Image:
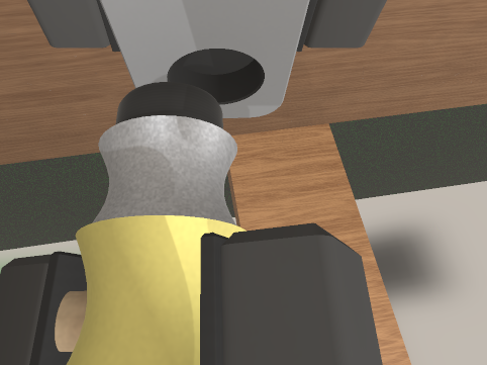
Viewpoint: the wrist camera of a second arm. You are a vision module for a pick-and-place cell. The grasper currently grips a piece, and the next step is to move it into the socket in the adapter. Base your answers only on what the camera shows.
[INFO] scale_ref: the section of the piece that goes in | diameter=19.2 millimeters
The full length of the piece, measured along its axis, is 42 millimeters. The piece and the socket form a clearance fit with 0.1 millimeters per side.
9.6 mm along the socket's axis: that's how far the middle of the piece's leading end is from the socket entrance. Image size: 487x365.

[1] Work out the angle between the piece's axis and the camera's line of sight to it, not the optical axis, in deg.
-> 57
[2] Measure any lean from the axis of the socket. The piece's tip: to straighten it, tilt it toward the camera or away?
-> Toward, by 3°.
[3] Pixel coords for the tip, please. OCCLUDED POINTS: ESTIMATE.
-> [171, 111]
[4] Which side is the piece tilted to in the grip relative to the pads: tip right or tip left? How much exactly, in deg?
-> 2° left
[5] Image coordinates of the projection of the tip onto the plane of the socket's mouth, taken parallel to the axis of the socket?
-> [173, 69]
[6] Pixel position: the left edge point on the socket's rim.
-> [169, 79]
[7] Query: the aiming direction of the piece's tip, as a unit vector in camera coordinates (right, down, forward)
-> [-0.01, -0.85, 0.52]
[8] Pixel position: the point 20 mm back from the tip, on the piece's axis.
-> [166, 218]
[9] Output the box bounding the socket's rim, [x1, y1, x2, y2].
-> [169, 49, 262, 104]
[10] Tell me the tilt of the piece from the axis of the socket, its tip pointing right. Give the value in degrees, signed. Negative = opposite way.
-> 0
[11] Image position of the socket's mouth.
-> [215, 80]
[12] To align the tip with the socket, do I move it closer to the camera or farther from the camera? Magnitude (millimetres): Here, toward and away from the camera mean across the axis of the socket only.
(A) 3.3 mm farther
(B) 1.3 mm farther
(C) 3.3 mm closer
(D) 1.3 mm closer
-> A
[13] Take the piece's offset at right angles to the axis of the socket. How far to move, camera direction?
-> 3.3 mm away from the camera.
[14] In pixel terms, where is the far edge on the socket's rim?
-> [213, 104]
